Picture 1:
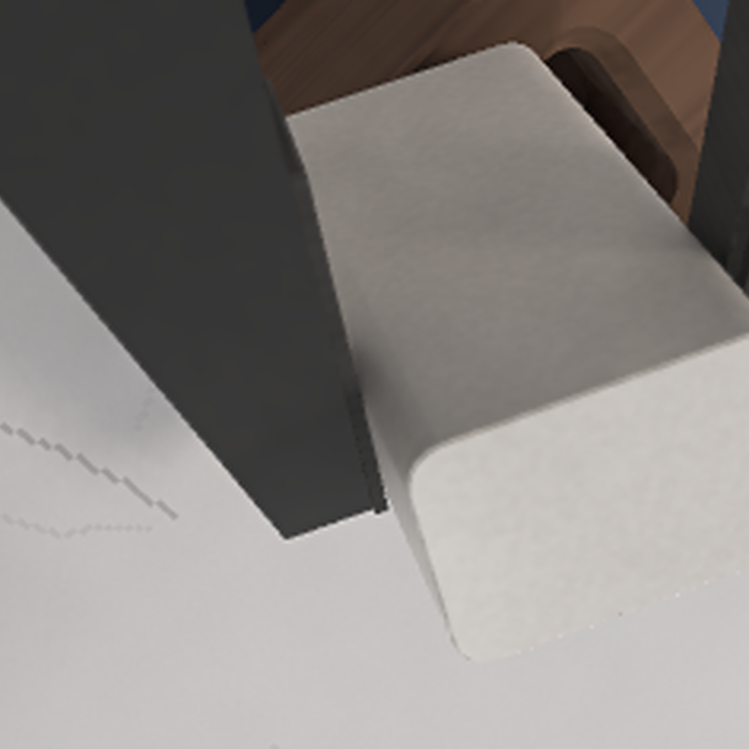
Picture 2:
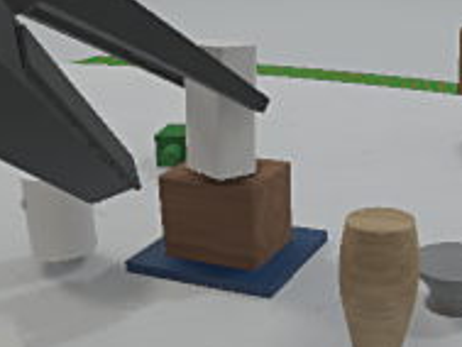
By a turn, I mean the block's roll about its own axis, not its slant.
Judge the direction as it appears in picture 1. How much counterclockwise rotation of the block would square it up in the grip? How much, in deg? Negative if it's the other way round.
0
